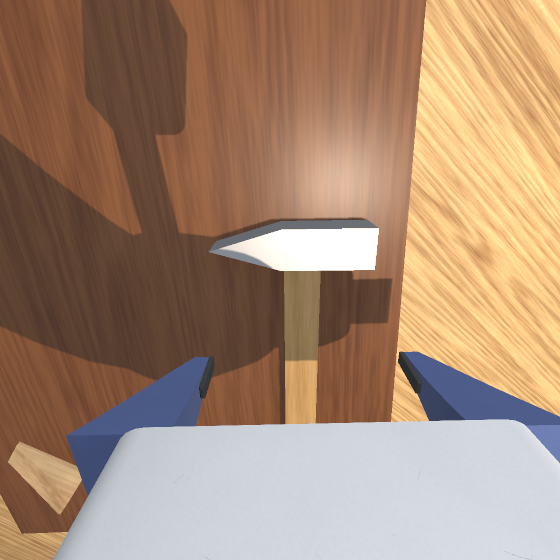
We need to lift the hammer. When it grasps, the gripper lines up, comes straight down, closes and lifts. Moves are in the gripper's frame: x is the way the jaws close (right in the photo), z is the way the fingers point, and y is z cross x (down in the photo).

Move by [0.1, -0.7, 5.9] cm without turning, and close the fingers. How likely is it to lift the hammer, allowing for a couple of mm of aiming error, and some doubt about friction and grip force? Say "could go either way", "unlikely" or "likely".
likely
